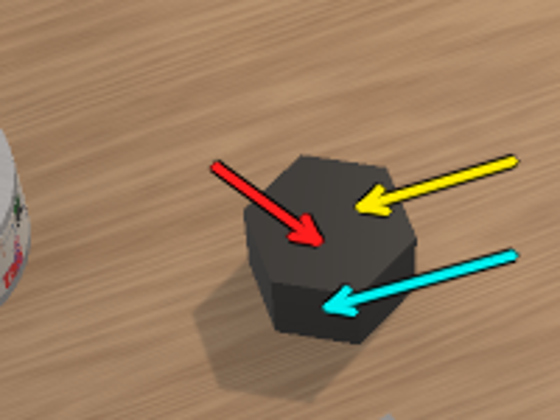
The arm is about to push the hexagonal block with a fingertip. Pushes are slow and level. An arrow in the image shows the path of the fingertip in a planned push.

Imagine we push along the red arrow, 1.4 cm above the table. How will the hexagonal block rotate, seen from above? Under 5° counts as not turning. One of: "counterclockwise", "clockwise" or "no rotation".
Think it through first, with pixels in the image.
The push goes from (216, 166) to (316, 240).
In the image, it goes mostly right.
The center of mass is at (330, 250).
The push's line passes through the center of mass.
Pushing right, through the center of mass, slides it with almost no turn.
Answer: no rotation
